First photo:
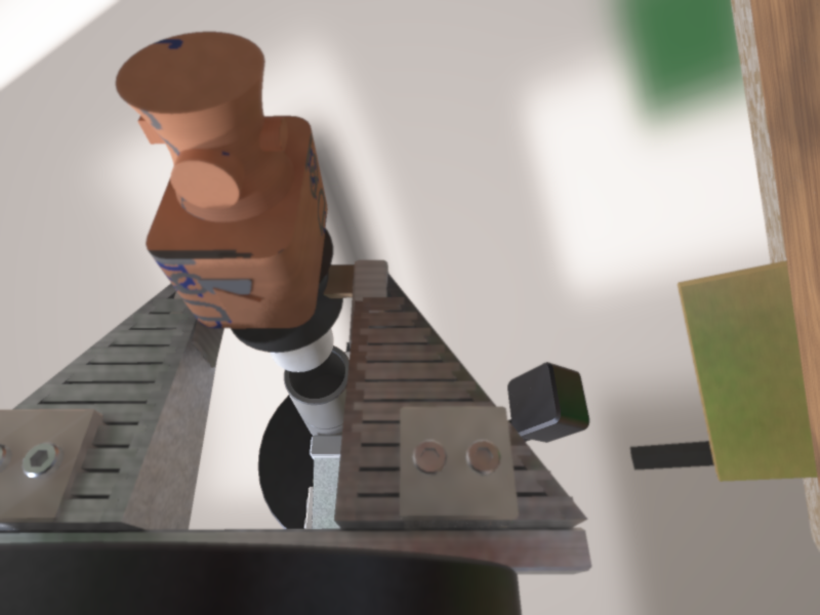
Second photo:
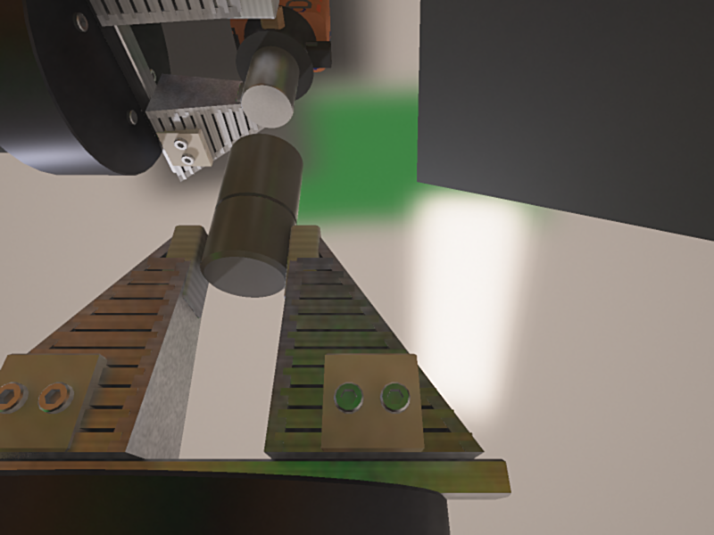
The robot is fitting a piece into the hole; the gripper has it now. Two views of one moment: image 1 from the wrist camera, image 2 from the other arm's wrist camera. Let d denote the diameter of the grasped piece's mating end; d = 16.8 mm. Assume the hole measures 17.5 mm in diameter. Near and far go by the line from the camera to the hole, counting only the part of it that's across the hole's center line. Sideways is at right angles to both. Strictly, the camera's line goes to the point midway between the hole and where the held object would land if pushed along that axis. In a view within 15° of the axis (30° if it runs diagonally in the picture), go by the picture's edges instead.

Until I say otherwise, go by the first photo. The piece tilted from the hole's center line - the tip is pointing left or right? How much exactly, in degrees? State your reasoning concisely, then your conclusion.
Tip at (302, 344)
50 mm back along its center line: (248, 208)
If it were straight, that would be at (247, 210)
The difference has a component of 1.1 px right
At about 5.8 px/mm, that's 1.1 / 5.8 = 0.2 mm
Its tail end leans asin(0.2 / 50) = 0° that way
So: 0°

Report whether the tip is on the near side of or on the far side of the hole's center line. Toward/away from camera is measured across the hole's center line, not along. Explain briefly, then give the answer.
The first photo: tip at (302, 344), hole at (317, 372)
The second photo: tip at (266, 107), hole at (266, 161)
Let g be the gap along the axis, d the offset away from the first photo's camera, and s the offset to the right in the first photo
s ≈ -0.9 mm
In the first photo it looks 8.3 mm out along the axis: 0.46 g + 0.89 d + 0.01 s = 8.3
In the second photo it looks 16.6 mm out along the axis: 0.71 g - 0.09 d + 0.7 s = 16.6
Solving: g = 23.9 mm, d = -3.0 mm
So: Near side

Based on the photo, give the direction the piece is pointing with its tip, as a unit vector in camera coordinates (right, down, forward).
[0.01, 0.55, 0.84]

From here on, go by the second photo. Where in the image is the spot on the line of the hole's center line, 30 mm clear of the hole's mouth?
(278, 97)

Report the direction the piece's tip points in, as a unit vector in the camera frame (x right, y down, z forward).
[-0.02, 0.84, -0.53]

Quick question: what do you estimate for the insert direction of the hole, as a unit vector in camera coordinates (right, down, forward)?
[-0.02, 0.84, -0.54]

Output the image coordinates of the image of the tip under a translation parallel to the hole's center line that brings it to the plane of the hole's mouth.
(256, 160)

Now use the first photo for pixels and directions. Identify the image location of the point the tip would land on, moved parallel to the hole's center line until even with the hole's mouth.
(318, 381)
